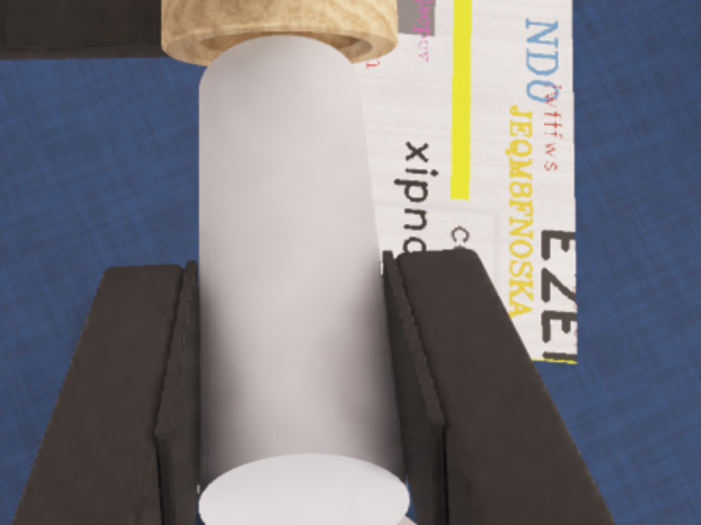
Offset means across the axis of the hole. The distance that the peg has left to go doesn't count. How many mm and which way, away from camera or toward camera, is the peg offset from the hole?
3 mm toward the camera.

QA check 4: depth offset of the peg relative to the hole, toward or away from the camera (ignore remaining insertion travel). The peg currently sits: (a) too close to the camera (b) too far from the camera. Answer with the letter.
a

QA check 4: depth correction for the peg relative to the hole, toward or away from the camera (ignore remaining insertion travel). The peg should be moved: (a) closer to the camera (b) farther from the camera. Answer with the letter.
b

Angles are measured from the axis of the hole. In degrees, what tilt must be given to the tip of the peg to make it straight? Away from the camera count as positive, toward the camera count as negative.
-34°

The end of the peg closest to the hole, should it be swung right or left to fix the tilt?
It should be swung right.

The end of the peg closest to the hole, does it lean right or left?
It leans left.

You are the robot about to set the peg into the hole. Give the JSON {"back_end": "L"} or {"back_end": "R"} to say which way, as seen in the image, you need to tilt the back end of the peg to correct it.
{"back_end": "L"}
